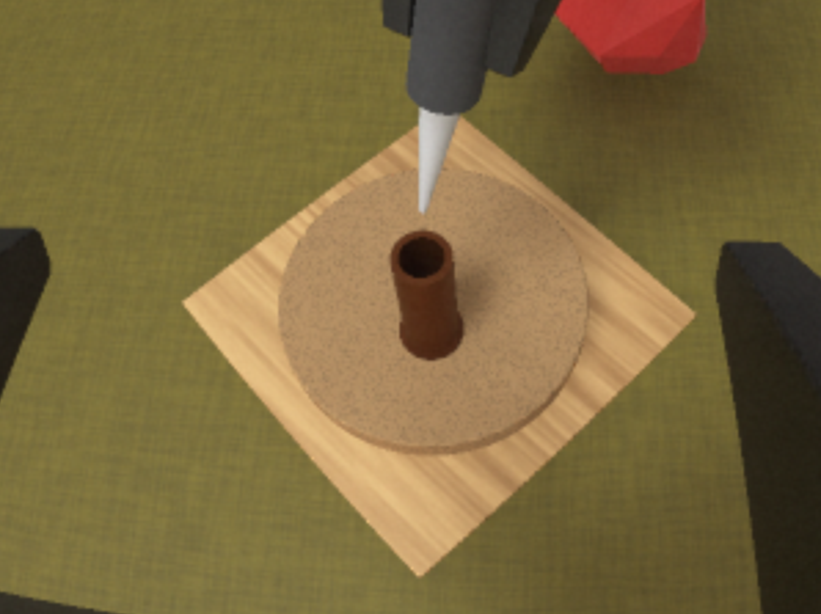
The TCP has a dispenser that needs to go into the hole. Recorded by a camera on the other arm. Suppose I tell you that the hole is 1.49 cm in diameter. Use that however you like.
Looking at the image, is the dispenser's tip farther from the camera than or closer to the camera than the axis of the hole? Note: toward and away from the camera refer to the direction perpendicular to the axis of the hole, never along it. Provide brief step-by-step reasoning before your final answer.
Leading end at (423, 209), hole at (421, 257)
Gap along the axis ≈ 22.8 mm
Pushed straight in, it lands at (428, 249)
Its miss has a component of 7.4 px farther from the camera
Scale that way ≈ 2.75 px/mm
Offset = 7.4 / 2.75 = 2.7 mm
Answer: Farther
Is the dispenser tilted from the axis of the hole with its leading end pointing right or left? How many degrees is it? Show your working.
Leading end at (423, 209)
50 mm back along its center line: (442, 94)
If it were straight, that would be at (410, 98)
The difference has a component of 33.1 px right
At about 4.09 px/mm, that's 33.1 / 4.09 = 8.1 mm
Its top leans asin(8.1 / 50) = 9° that way, so its leading end points left
Answer: Left, 9 deg
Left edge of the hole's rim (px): (398, 260)
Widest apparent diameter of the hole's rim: 47 px
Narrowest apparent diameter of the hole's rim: 41 px
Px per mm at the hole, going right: 3.2
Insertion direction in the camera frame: [0.01, 0.51, 0.86]
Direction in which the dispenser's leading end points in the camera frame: [-0.15, 0.53, 0.83]
